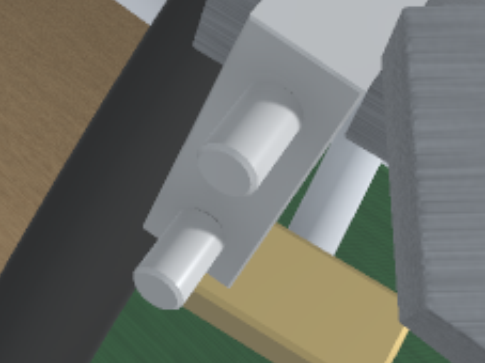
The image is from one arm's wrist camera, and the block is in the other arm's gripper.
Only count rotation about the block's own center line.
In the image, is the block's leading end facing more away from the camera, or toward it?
Toward
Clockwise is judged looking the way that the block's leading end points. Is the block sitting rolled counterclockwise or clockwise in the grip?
Counterclockwise
